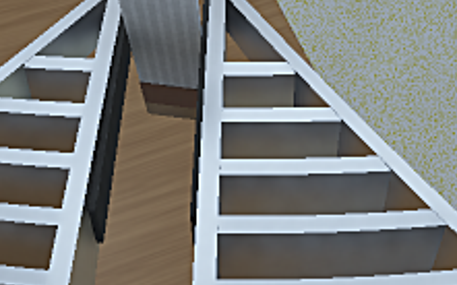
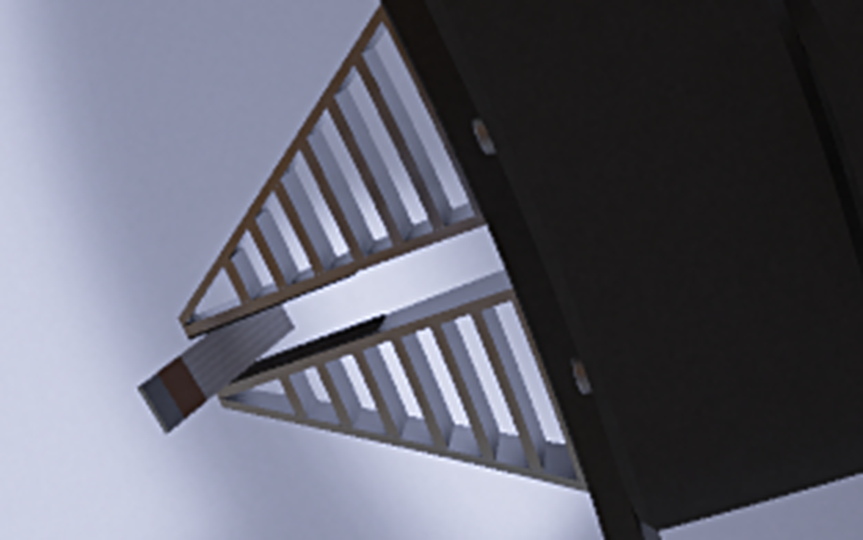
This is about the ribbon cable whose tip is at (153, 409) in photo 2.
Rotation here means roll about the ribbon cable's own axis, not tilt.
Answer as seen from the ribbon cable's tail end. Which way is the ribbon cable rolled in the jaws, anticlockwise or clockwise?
Clockwise
